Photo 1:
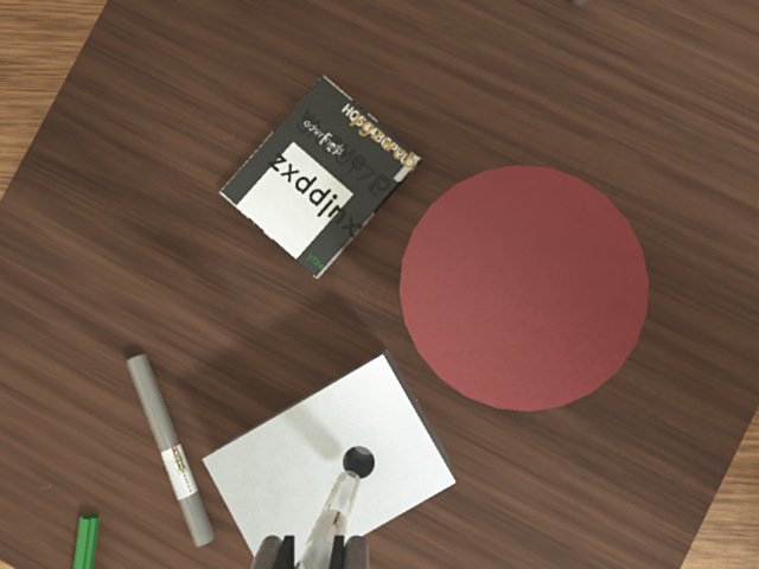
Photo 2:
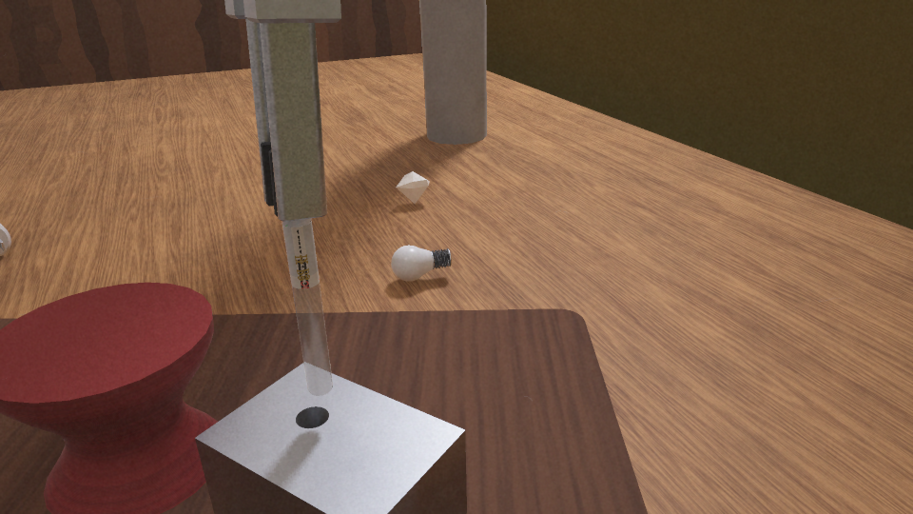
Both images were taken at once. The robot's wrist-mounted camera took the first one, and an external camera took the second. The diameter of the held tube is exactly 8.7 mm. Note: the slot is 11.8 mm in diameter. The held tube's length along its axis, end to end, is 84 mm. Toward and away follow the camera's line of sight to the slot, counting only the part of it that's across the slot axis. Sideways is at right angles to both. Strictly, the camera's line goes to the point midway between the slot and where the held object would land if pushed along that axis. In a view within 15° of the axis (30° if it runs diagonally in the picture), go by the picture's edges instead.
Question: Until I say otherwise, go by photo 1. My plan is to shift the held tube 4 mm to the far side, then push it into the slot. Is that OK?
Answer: Not yet. That move goes the wrong way. Shift the held tube 4 mm to the near side. Then guide it straight in.

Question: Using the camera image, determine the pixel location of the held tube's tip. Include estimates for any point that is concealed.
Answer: (348, 482)

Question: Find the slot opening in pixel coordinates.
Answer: (358, 462)

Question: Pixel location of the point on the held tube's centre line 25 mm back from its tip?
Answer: (339, 506)

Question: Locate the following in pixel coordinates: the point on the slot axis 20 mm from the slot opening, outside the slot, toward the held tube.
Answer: (353, 477)

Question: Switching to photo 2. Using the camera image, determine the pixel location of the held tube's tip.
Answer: (320, 388)

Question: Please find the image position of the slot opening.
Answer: (312, 417)

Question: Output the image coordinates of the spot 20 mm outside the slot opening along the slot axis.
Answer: (305, 371)

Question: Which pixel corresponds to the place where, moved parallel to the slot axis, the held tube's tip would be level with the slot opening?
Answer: (324, 417)

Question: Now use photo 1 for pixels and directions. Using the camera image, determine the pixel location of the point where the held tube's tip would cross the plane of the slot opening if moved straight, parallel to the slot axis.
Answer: (352, 473)
